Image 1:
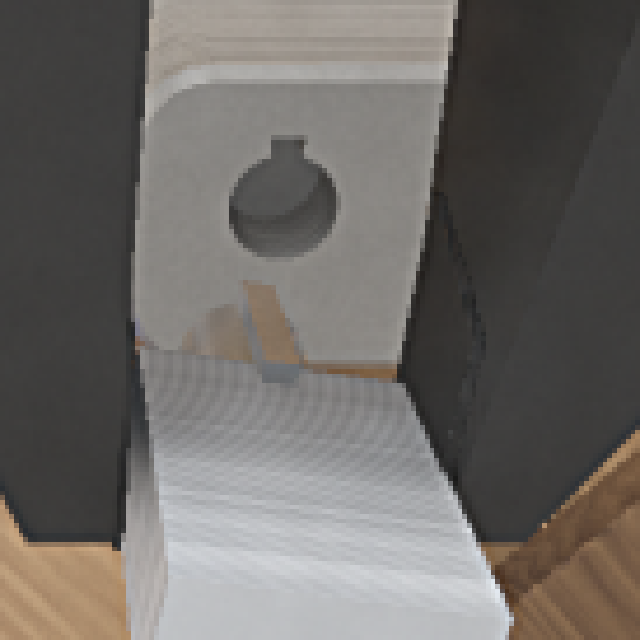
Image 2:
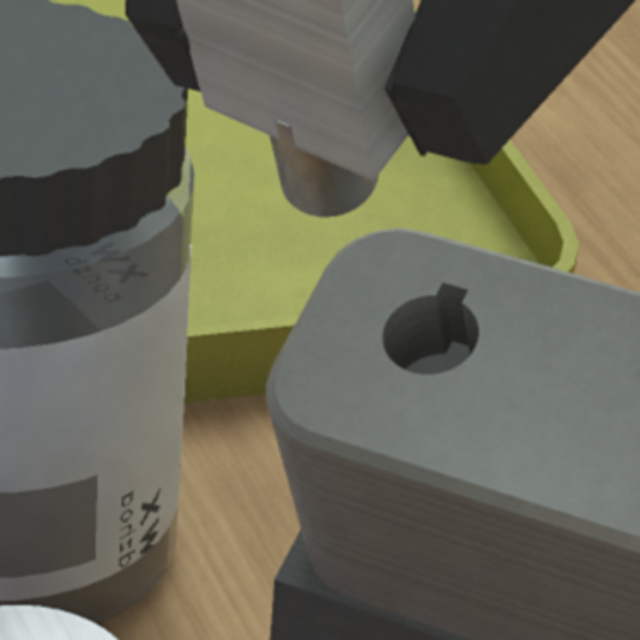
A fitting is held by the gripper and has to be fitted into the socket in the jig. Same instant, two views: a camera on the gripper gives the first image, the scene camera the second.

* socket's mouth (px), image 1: (283,208)
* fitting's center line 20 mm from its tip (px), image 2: (302,44)

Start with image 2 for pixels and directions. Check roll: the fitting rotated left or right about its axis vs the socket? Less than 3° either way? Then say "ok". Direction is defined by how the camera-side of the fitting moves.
left

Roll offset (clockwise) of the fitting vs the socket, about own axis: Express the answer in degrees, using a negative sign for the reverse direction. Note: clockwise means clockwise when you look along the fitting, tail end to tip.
+9
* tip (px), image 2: (330,179)
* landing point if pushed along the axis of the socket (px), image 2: (362,333)
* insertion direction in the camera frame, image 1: [0.00, -0.52, 0.86]
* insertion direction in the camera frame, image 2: [0.25, 0.53, 0.81]
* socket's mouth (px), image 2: (430,334)
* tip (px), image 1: (239,356)

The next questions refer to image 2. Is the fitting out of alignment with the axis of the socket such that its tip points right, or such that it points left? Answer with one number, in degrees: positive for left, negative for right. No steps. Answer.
0

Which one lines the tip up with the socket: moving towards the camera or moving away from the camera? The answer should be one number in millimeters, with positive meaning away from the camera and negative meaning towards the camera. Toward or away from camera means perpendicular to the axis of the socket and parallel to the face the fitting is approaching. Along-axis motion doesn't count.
-1.7

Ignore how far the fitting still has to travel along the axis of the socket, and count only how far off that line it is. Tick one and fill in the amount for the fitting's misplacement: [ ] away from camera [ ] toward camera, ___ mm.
Away from camera, 1.7 mm
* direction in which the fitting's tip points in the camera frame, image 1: [-0.01, -0.52, 0.85]
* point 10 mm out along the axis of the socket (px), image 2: (420,277)
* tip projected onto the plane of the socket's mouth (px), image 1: (208,231)

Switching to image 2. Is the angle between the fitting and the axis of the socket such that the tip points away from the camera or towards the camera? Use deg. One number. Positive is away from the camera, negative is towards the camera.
0
